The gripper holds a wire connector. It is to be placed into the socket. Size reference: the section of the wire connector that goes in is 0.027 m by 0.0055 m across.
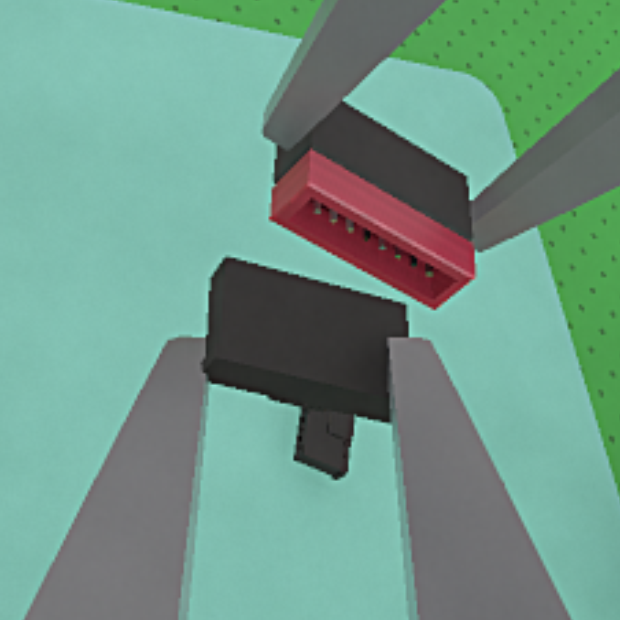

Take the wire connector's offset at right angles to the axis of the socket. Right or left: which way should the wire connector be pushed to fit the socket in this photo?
It should be pushed to the right.
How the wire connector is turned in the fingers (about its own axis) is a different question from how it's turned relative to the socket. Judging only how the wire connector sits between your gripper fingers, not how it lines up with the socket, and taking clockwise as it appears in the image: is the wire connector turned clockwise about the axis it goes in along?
Yes
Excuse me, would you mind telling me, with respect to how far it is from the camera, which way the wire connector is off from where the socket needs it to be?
Too near the camera
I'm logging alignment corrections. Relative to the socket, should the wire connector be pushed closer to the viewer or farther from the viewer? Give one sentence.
It should be pushed farther from the viewer.
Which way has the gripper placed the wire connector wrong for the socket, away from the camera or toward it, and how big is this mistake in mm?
Toward the camera, 5 mm.
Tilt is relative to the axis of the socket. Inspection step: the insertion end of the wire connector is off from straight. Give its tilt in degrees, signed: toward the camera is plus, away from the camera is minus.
8°
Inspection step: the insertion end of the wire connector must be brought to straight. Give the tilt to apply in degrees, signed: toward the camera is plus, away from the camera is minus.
-8°
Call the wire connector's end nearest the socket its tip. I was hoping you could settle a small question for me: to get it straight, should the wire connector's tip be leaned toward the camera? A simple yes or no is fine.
No
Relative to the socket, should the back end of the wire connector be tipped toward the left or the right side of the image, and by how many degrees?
Toward the left side, 2 degrees
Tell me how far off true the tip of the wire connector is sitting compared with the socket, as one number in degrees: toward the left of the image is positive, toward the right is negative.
2°
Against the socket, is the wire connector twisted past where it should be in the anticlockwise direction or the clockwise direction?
anticlockwise
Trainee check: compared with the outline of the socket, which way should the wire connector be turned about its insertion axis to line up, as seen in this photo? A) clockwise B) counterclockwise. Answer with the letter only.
A
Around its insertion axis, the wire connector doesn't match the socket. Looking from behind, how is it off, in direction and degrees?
Counter-clockwise by 11°
